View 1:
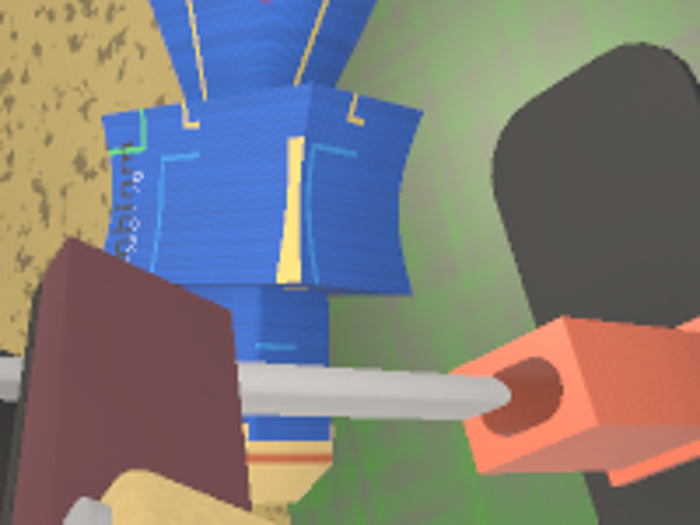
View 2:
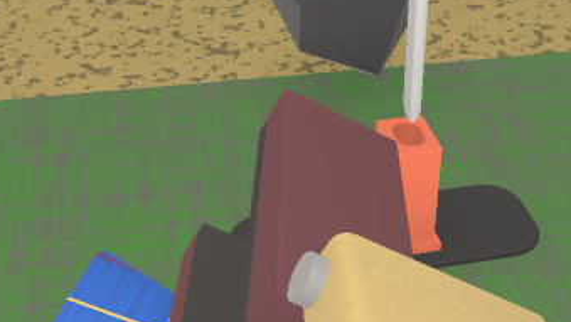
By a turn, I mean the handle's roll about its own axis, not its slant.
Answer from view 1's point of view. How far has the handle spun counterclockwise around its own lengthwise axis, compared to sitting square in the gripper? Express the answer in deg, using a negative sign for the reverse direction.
-21

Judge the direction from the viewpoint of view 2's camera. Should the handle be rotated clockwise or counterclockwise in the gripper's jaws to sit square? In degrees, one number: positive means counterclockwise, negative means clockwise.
21

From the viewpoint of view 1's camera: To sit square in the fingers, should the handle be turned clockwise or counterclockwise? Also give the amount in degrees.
21 deg counterclockwise

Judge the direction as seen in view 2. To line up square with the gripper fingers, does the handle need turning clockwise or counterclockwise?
Counterclockwise

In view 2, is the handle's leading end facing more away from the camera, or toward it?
Away
